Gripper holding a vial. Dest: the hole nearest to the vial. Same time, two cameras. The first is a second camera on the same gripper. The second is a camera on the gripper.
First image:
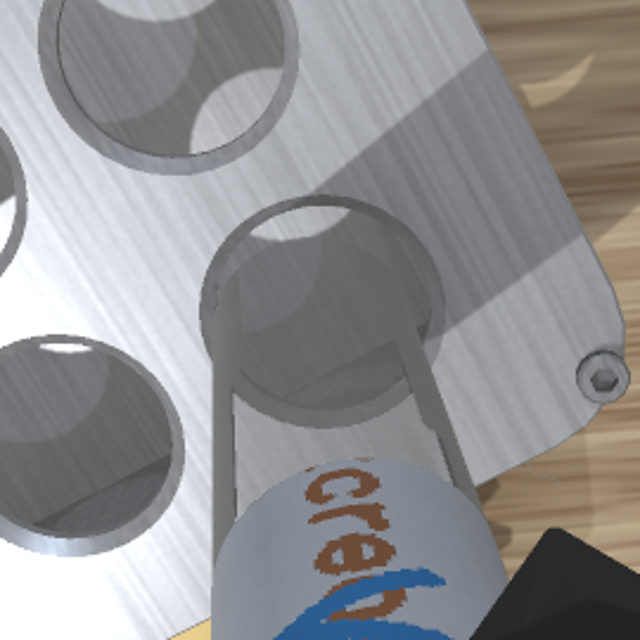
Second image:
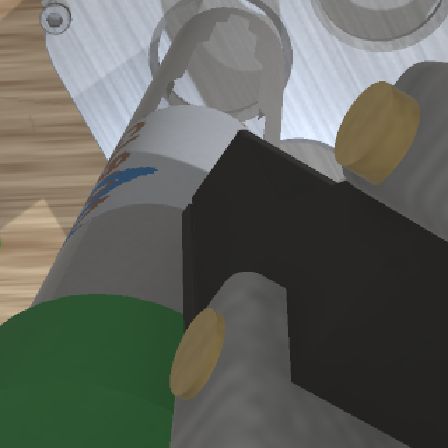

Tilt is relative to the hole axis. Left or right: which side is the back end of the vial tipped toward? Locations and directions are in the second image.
Left
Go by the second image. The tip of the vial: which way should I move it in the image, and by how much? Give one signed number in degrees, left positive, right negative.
5°
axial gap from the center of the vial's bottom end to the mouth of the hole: 2.8 mm
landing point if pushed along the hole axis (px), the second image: (226, 56)
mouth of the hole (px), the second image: (220, 58)
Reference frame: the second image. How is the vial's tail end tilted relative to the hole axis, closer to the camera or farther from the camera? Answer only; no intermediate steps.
closer
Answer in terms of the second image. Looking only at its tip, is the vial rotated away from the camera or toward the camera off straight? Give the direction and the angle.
Away from the camera, 3°
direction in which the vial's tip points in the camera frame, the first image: [-0.13, -0.31, 0.94]
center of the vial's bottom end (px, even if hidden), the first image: (311, 326)
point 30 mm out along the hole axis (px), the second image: (221, 125)
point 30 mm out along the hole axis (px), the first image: (314, 423)
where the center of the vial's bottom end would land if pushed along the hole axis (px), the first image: (312, 318)
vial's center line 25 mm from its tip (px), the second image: (213, 109)
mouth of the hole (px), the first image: (323, 314)
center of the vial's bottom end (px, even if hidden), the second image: (226, 61)
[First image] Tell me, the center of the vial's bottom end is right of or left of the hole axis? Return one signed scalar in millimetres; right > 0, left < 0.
-1.1
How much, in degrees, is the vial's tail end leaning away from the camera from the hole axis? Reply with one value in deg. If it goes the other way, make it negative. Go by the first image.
2
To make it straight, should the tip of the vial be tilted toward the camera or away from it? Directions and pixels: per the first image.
The tip should be tilted 2° away from the camera.
